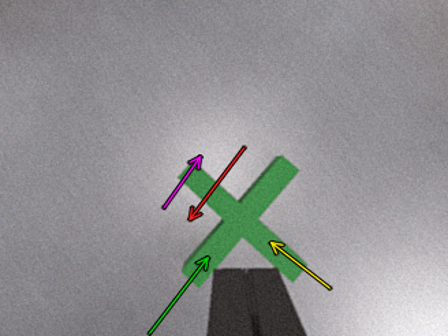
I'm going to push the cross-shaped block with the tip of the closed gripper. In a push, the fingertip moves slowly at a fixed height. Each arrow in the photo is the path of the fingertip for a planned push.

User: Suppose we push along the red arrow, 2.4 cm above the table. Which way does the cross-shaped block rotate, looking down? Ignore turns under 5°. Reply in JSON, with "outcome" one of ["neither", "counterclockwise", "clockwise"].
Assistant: {"outcome": "counterclockwise"}
